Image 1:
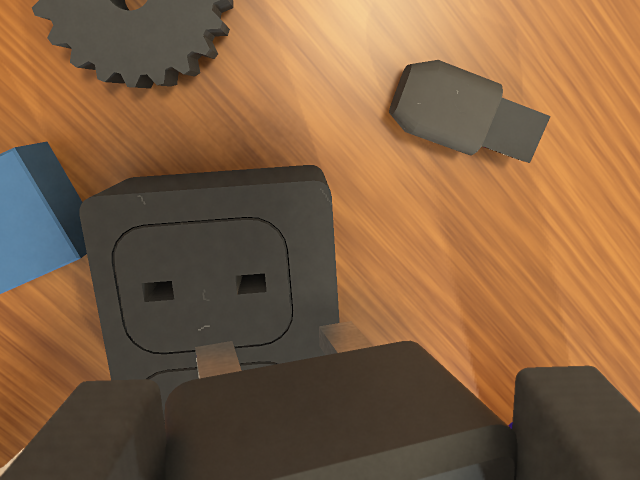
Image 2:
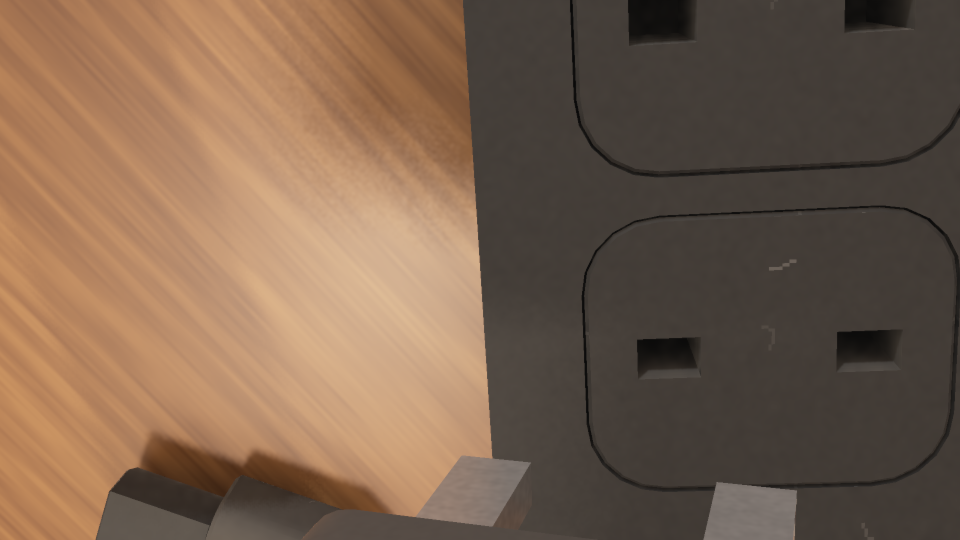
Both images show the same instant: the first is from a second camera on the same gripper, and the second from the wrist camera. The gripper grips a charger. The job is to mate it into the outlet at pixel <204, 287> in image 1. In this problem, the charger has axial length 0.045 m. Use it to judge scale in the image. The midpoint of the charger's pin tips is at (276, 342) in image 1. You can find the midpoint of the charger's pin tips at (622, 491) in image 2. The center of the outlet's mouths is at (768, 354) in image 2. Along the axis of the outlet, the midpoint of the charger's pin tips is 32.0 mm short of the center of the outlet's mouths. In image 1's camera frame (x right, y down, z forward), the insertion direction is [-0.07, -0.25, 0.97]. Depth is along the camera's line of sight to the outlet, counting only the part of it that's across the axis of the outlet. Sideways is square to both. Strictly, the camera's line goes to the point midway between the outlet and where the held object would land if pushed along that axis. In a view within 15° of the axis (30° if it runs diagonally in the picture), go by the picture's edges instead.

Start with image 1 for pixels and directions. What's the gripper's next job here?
Swing the charger's back end 13.0 degrees to the left and 5.0 degrees further from the camera, pivoting on its tip. Shift the charger 17.0 mm to the left and 6.3 mm further from the camera. Then guide it straight in.
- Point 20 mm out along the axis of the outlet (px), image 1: (188, 323)
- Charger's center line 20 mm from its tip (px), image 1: (305, 401)
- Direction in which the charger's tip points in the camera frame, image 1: [-0.30, -0.23, 0.93]
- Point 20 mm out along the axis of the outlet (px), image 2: (809, 426)
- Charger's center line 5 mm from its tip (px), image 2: (611, 519)
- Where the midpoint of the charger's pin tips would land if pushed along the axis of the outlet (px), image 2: (605, 361)
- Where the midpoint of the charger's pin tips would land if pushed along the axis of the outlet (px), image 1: (280, 281)
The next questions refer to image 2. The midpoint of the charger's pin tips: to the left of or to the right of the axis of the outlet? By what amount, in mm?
Left, 17.4 mm
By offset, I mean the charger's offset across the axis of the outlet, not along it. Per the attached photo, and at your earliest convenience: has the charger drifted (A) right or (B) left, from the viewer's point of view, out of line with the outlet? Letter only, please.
B
